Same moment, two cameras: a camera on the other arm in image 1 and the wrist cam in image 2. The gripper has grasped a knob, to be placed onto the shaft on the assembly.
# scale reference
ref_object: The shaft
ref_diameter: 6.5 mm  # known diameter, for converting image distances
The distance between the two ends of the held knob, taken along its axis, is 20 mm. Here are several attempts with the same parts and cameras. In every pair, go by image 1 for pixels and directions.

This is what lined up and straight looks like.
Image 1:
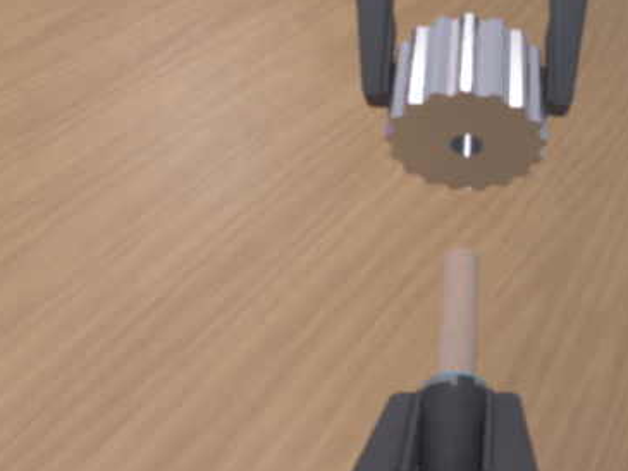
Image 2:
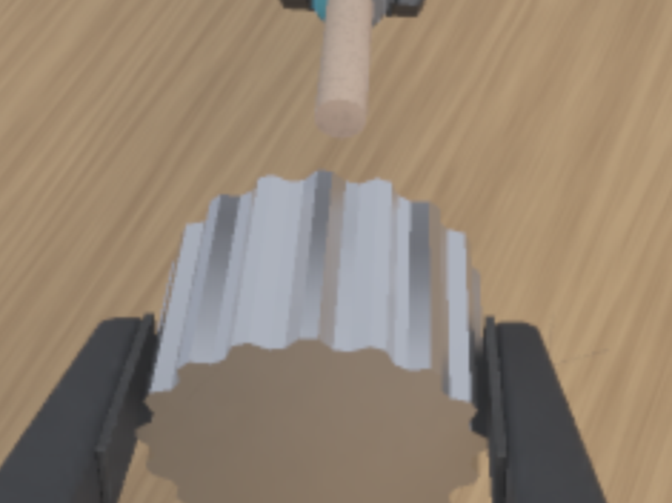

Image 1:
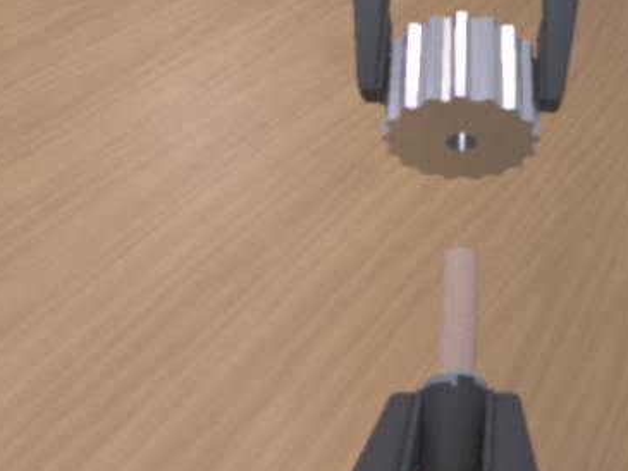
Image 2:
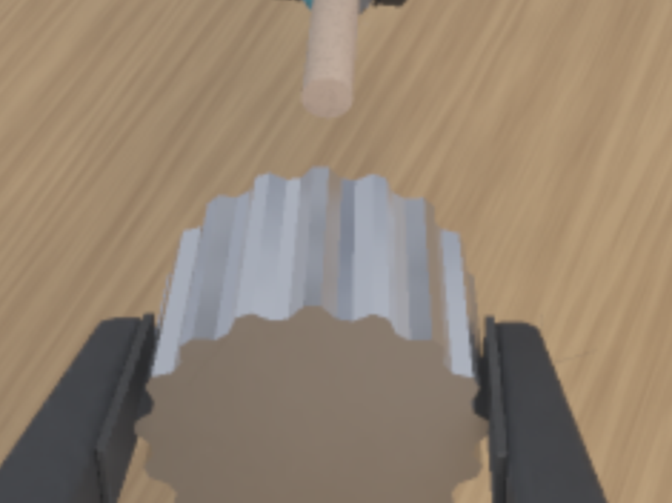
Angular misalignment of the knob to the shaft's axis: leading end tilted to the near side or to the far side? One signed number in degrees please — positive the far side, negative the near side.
+6
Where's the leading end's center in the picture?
(461, 142)

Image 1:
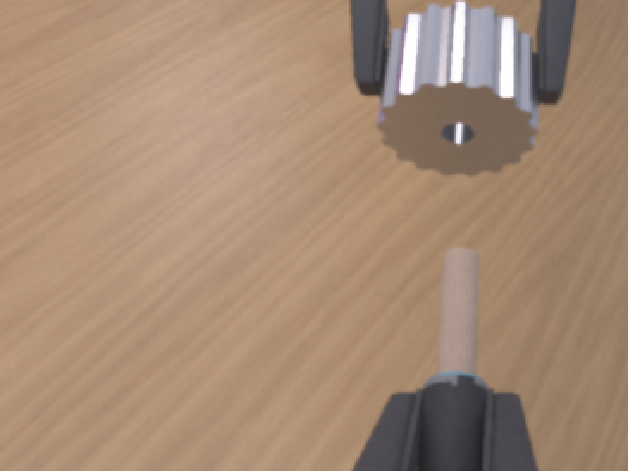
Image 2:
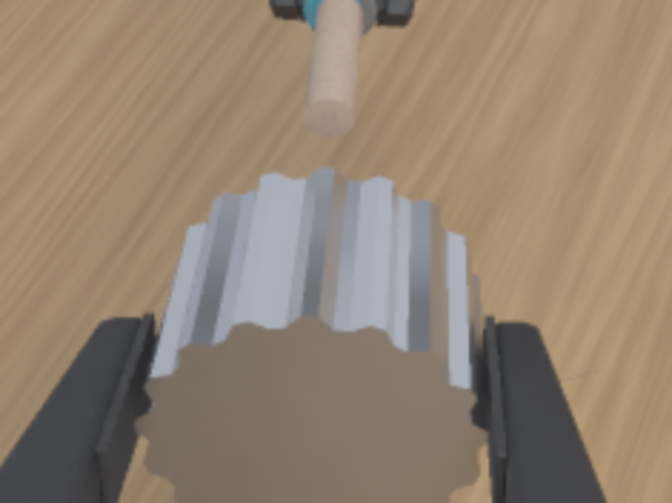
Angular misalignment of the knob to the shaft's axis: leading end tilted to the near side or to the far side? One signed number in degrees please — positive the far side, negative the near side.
+3
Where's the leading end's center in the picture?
(457, 133)

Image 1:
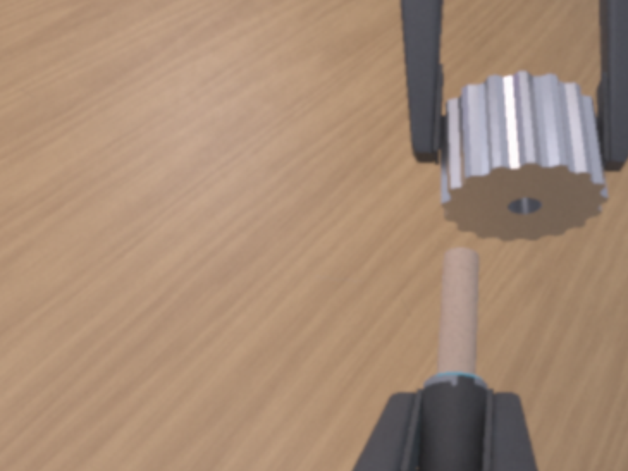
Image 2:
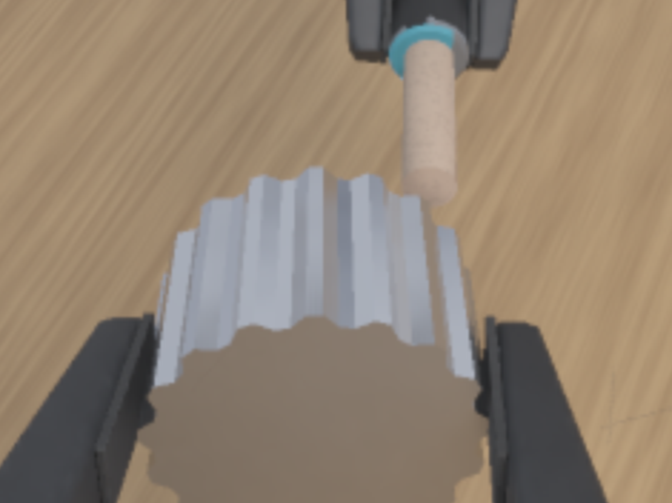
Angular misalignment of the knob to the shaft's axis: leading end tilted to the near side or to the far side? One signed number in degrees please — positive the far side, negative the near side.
+5
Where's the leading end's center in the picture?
(524, 206)
